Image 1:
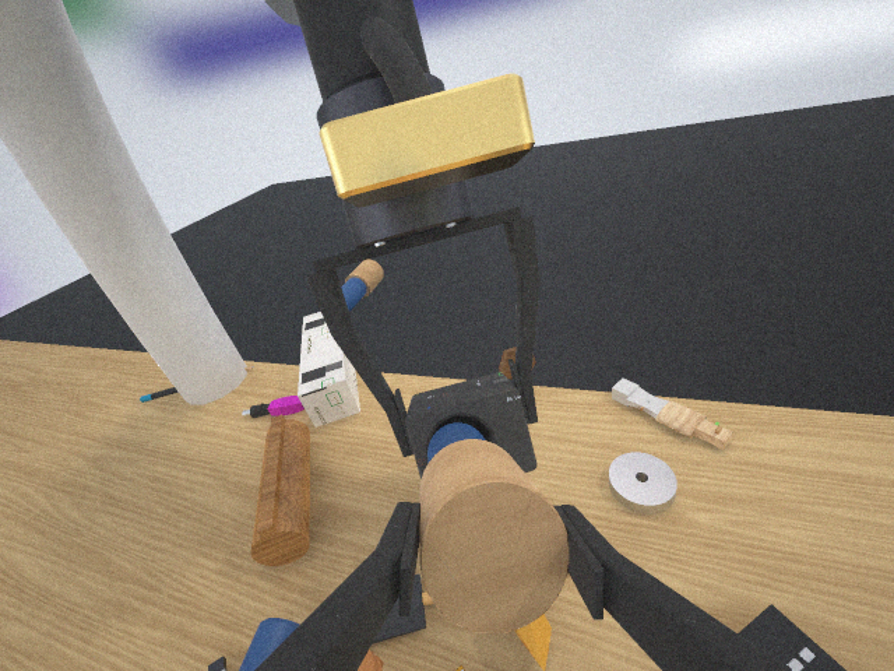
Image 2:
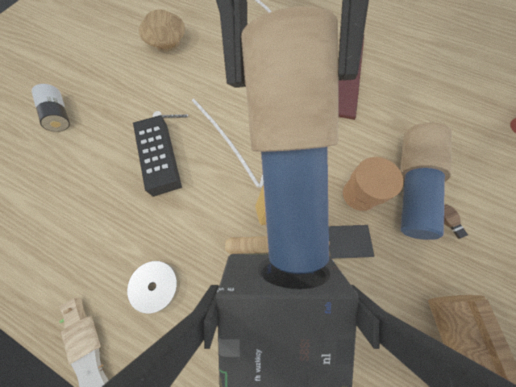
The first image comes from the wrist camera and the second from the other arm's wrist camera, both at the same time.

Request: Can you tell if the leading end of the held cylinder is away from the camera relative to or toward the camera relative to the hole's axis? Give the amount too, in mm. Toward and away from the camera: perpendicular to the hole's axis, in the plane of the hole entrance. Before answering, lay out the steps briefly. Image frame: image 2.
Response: Image 2: tip at x=298, y=259, hole at x=293, y=269
Image 1: tip at x=457, y=451, hole at x=461, y=447
Let g be the gap along the axis, d the offset away from image 2's camera, and s the offset to the right in image 2
s ≈ 2.7 mm
In image 2 it looks 5.4 mm out along the axis: 0.9 g + 0.44 d = 5.4
In image 1 it looks 1.7 mm out along the axis: 0.34 g + 0.94 d - 0.05 s = 1.7
Solving: g = 6.1 mm, d = -0.3 mm
Final answer: 0.3 mm toward

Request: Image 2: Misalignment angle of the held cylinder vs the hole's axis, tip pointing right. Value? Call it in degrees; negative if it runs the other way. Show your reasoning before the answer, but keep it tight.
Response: Tip at x=298, y=259
50 mm back along its center line: x=294, y=166
If it were straight, that would be at x=301, y=165
The difference has a component of 6.7 px left
At about 2.05 px/mm, that's 6.7 / 2.05 = 3.3 mm
Its tail end leans asin(3.3 / 50) = 4° that way, so its tip points right
Final answer: 4

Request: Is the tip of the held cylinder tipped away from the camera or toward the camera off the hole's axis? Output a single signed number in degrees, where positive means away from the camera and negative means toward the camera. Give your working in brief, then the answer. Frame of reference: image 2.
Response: If it were straight, the held cylinder would be seen about 66° from end-on
It's seen about 61° from end-on
Its tail end leans 66 - 61 = 5° toward the camera, so its tip points away from the camera
Final answer: 5

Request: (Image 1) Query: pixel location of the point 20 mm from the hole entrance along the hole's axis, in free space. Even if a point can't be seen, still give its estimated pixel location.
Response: x=463, y=461

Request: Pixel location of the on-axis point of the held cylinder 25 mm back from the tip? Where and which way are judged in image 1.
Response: x=462, y=465

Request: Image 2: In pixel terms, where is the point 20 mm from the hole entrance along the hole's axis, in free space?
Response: x=294, y=234

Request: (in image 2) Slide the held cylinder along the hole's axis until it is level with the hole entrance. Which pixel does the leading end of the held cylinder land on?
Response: x=298, y=270

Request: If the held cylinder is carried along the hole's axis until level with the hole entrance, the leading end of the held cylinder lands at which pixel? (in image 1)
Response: x=456, y=447

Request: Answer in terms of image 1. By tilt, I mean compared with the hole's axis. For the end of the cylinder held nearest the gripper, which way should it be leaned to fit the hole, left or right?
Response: left

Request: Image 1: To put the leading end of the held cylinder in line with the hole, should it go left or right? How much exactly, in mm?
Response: 2.7 mm right
